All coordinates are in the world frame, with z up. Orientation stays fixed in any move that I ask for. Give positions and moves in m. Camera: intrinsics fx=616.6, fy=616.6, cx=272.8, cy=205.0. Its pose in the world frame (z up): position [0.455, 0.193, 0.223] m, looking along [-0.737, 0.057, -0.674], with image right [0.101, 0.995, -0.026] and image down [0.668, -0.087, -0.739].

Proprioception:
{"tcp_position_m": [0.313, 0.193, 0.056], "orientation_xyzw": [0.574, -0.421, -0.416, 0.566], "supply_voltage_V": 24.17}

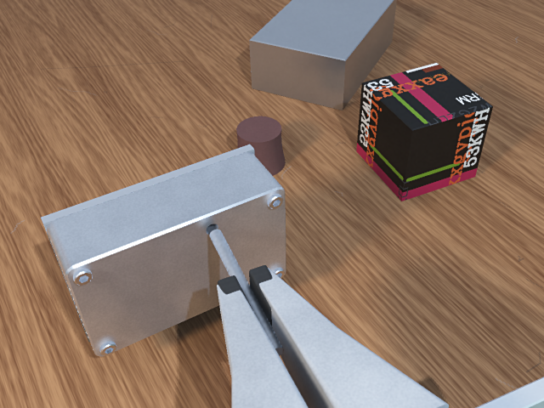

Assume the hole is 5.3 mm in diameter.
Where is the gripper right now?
[0.313, 0.193, 0.056]
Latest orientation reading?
[0.574, -0.421, -0.416, 0.566]
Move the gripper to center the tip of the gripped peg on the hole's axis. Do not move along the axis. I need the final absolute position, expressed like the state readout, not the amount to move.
[0.313, 0.193, 0.056]
